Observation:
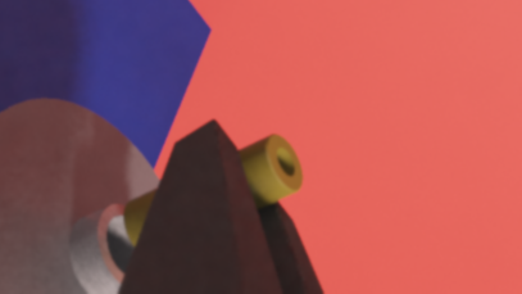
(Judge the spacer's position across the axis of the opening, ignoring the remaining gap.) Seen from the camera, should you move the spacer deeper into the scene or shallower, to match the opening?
Shallower
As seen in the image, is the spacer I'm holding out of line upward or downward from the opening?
upward
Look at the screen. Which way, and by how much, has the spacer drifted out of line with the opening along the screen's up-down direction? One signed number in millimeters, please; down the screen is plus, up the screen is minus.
-1.9 mm
